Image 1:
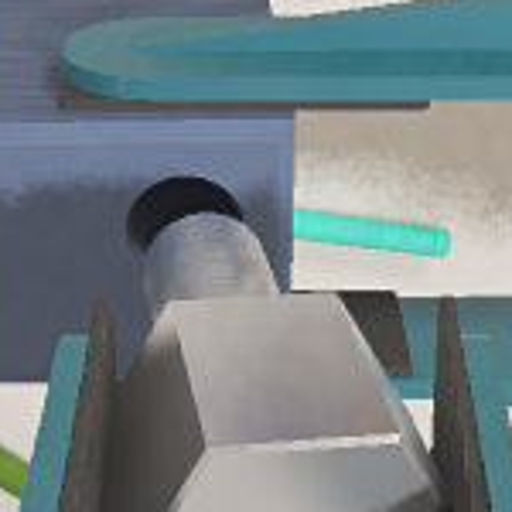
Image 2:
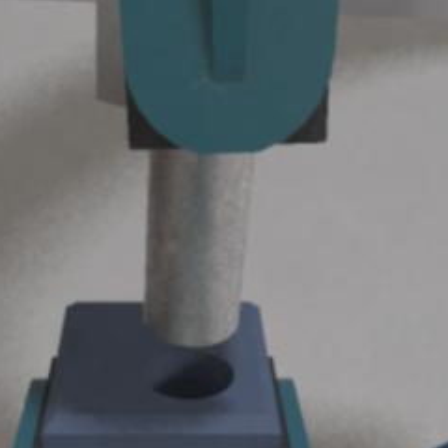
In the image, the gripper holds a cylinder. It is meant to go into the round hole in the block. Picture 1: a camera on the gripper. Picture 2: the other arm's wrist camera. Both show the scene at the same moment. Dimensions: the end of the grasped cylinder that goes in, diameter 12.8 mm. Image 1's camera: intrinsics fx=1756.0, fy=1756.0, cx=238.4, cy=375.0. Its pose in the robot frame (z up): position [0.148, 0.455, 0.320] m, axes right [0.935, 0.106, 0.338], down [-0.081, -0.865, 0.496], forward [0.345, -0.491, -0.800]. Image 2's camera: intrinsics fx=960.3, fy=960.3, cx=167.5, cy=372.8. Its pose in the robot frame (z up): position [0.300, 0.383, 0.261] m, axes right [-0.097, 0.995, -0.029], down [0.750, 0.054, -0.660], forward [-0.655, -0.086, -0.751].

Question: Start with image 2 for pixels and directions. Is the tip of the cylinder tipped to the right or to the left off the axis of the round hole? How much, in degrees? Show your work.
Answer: Tip at [190, 324]
20 mm back along its center line: [199, 190]
If it were straight, that would be at [192, 184]
The difference has a component of 7.1 px to the right
At about 8.06 px/mm, that's 7.1 / 8.06 = 0.9 mm
Its rear end leans asin(0.9 / 20) = 3° that way, so its tip points to the left
Answer: Left, 3°
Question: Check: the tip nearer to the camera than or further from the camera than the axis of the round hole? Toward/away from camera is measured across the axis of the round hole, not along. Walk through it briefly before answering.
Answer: Image 2: tip at [190, 324], round hole at [188, 374]
Image 1: tip at [203, 267], round hole at [185, 231]
Let g be the gap along the axis, d the offset away from image 2's camera, and s the offset to the right in image 2
s ≈ 0.1 mm
In image 2 it looks 6.8 mm out along the axis: 0.85 g + 0.53 d = 6.8
In image 1 it looks 1.6 mm across the axis (right is positive): -1.0 d + 0.08 s = 1.6
Solving: g = 9.0 mm, d = -1.6 mm
Answer: Nearer
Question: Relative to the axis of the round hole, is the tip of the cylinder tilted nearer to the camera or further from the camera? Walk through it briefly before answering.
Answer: If it were straight, the cylinder would be seen about 61° from end-on
It's seen about 56° from end-on
Its rear end leans 61 - 56 = 5° nearer to the camera, so its tip points further from the camera
Answer: Further
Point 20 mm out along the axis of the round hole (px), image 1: [190, 317]
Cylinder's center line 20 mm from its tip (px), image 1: [230, 352]
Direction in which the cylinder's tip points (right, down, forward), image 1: [-0.14, -0.46, 0.88]
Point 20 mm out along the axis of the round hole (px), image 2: [190, 245]
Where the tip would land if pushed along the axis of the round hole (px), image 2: [189, 380]
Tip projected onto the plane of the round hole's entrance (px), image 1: [200, 230]
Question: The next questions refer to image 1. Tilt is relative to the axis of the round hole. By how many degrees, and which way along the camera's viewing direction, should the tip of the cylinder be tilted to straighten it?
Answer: 2° toward the camera
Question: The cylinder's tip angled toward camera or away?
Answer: away
